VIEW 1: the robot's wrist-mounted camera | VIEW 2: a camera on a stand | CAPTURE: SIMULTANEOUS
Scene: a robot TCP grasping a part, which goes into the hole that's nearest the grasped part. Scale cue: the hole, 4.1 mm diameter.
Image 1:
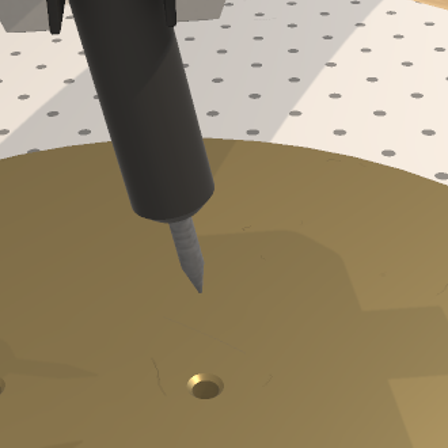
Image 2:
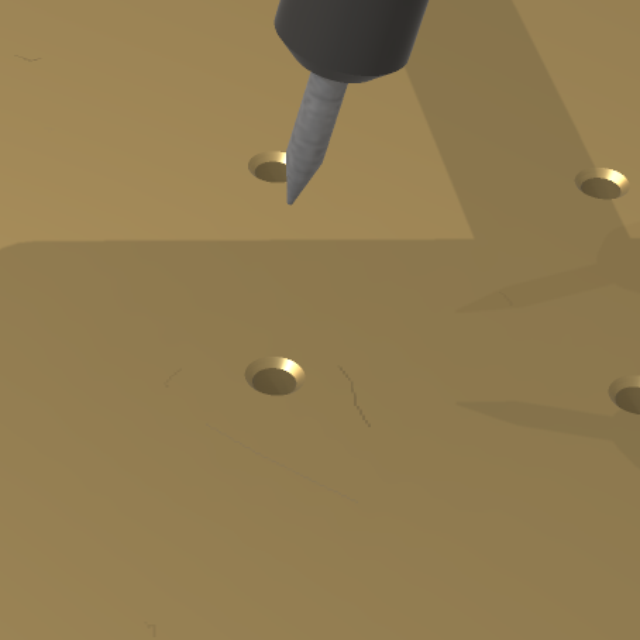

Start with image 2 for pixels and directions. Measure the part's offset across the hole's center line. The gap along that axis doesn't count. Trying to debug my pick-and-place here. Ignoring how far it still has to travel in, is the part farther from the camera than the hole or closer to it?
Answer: Farther
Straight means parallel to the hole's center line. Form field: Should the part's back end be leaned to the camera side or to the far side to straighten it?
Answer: The back end should be leaned 3° to the camera side.
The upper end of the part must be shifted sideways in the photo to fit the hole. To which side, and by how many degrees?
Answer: Left, 10°
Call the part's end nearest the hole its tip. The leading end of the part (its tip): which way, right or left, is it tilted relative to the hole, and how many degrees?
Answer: Left, 10°
